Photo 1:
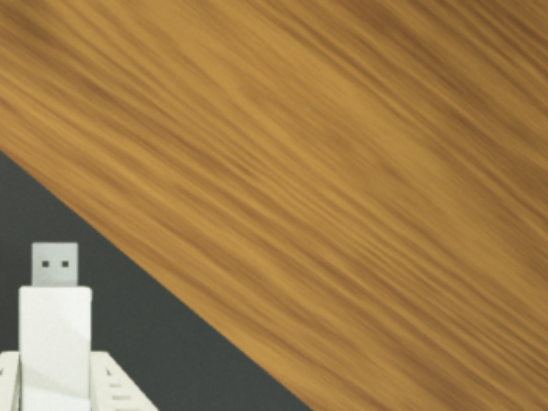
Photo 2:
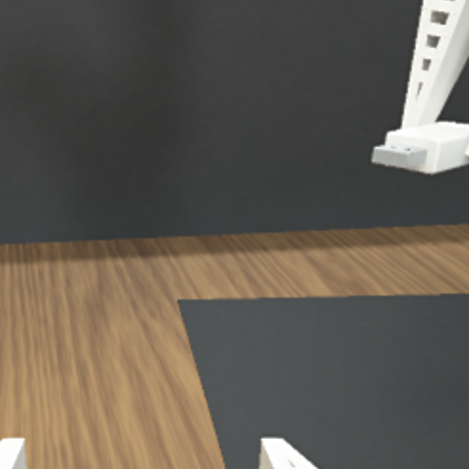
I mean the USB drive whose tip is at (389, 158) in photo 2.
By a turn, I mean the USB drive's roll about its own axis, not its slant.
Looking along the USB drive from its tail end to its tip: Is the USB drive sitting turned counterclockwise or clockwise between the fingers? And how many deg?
6 deg clockwise
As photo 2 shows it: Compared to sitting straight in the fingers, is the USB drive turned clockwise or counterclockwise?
counterclockwise
